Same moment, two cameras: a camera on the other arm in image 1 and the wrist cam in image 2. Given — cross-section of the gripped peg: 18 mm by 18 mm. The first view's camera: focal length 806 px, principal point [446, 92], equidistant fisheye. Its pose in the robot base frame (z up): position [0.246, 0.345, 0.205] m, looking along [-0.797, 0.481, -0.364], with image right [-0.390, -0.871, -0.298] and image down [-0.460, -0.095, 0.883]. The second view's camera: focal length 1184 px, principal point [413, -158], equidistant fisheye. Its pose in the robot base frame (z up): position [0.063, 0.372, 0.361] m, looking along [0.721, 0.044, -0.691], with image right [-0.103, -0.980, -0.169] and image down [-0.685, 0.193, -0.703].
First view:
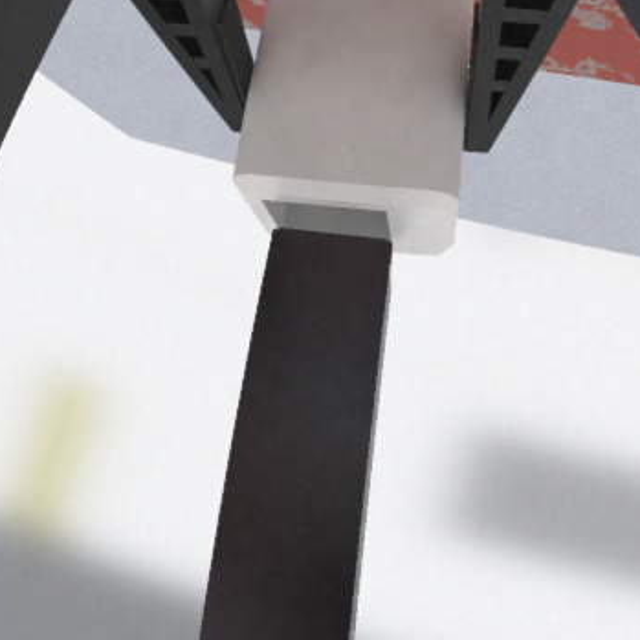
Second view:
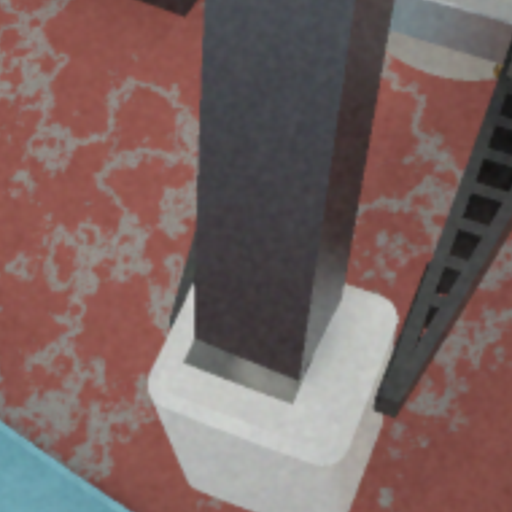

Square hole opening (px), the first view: [330, 223]
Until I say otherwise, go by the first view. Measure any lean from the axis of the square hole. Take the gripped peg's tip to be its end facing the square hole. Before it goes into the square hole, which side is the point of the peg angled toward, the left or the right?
It's angled toward the right.
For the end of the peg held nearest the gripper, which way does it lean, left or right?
left
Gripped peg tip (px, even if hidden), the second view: [268, 322]
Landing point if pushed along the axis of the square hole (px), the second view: [270, 334]
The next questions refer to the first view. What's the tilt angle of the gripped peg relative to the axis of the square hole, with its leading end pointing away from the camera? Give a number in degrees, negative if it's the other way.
14.1
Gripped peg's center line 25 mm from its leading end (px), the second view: [278, 225]
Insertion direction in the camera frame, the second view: [-0.06, 0.70, 0.71]
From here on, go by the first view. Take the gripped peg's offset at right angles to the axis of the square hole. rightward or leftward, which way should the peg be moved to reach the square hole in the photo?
leftward
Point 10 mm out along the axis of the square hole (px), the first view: [322, 284]
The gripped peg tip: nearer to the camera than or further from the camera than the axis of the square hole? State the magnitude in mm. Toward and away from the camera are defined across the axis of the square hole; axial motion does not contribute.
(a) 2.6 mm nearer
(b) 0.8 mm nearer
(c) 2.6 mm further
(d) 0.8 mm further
b
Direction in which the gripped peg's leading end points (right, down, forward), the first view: [0.07, -0.76, 0.64]
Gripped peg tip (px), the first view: [335, 258]
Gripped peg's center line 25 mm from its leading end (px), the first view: [313, 407]
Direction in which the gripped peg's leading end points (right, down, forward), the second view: [-0.14, 0.84, 0.52]
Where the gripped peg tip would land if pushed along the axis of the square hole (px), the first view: [340, 223]
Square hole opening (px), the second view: [259, 334]
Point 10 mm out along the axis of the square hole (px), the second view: [256, 311]
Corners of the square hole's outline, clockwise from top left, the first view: [260, 199], [386, 211], [392, 244], [282, 234]
